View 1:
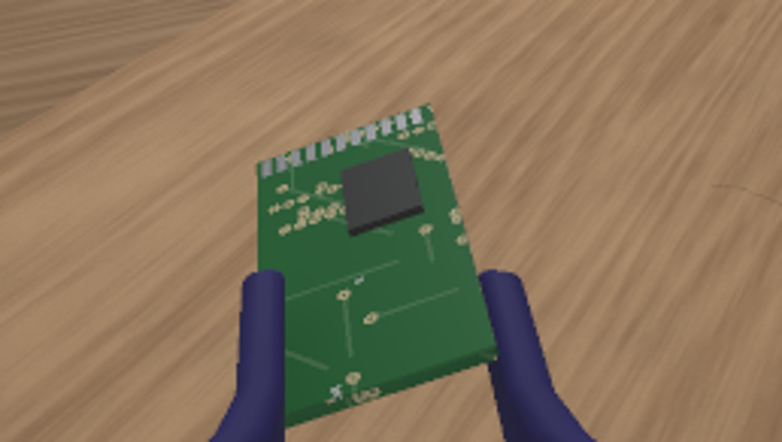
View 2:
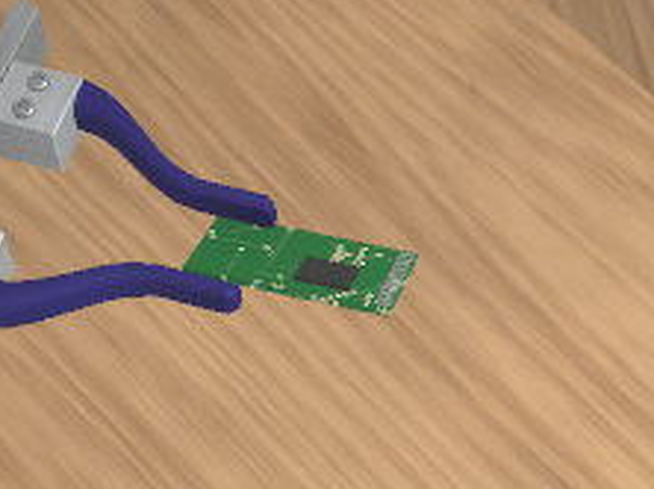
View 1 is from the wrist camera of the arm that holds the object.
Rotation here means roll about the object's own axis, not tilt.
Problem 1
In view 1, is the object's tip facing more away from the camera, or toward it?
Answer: Away
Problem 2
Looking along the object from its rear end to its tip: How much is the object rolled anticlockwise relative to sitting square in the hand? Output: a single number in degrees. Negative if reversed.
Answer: 21
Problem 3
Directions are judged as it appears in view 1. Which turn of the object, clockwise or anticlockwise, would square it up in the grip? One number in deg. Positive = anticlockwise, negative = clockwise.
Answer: -21
